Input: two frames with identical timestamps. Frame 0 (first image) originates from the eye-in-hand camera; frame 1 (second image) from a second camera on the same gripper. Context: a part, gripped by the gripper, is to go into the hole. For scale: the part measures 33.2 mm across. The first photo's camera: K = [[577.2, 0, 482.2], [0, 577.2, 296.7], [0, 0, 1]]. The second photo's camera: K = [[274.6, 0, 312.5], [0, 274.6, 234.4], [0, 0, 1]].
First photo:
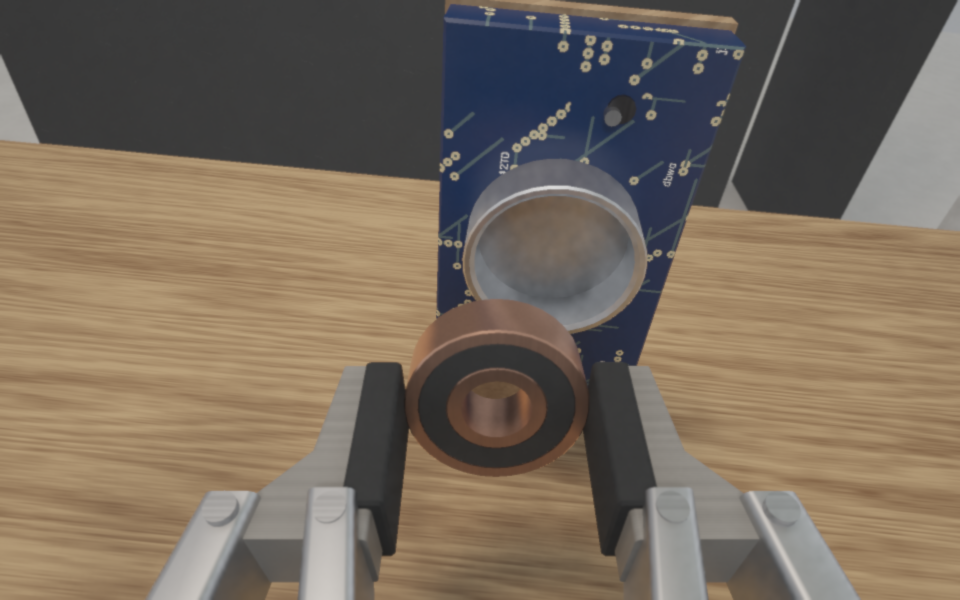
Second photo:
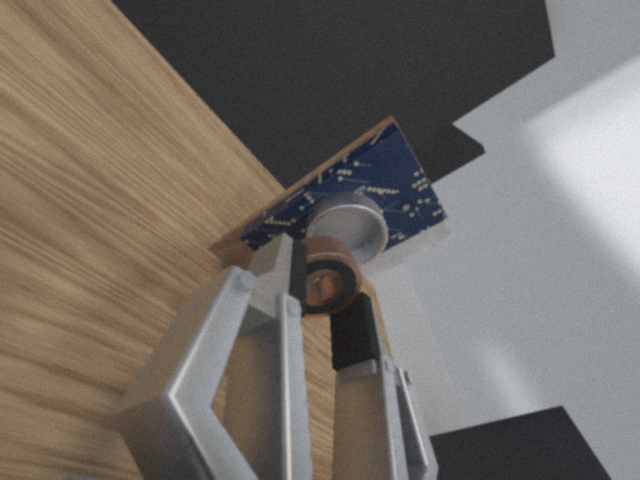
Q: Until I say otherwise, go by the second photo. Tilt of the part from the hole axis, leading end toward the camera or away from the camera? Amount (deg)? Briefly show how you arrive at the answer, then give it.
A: If it were straight, the part would be seen about 44° from end-on
It's seen about 42° from end-on
Its back end leans 44 - 42 = 2° toward the camera, so its leading end points away from the camera
So: 2° away
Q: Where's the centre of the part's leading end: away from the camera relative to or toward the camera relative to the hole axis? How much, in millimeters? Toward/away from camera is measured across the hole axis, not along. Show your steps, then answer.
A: The second photo: leading end at (314,269), hole at (346,240)
The first photo: leading end at (495,373), hole at (553,268)
Let g be the gap along the axis, d the offset away from the second photo's camera, and s the offset to the right in the second photo
s ≈ -15.1 mm
In the second photo it looks 9.8 mm out along the axis: 0.63 g + 0.78 d + 0.07 s = 9.8
In the first photo it looks -11.8 mm across the axis (right is positive): 0.76 d + 0.65 s = -11.8
Solving: g = 20.5 mm, d = -2.6 mm
So: 2.6 mm toward
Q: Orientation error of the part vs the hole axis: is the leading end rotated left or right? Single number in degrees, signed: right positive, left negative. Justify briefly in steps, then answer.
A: Leading end at (314,269)
10 mm back along its center line: (320,286)
If it were straight, that would be at (315,288)
The difference has a component of 5.0 px right
At about 2.63 px/mm, that's 5.0 / 2.63 = 1.9 mm
Its back end leans asin(1.9 / 10) = 11° that way, so its leading end points left
So: -11
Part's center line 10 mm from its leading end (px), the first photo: (496,406)
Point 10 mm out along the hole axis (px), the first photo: (554,298)
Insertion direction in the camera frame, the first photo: [0.08, -0.63, 0.78]
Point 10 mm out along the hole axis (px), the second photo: (349,254)
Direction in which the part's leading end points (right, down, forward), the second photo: [-0.19, -0.54, 0.82]
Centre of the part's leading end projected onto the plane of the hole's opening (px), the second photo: (314,239)
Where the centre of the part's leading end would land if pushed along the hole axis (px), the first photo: (501,306)
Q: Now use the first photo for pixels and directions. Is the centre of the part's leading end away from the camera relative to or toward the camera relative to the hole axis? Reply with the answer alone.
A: Away
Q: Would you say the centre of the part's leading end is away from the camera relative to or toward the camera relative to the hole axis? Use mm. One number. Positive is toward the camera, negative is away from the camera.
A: -10.6
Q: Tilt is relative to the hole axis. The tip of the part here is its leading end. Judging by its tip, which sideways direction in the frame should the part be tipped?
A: Right
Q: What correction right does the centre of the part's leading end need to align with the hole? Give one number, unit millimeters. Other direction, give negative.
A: 11.0
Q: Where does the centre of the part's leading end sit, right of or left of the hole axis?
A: Left
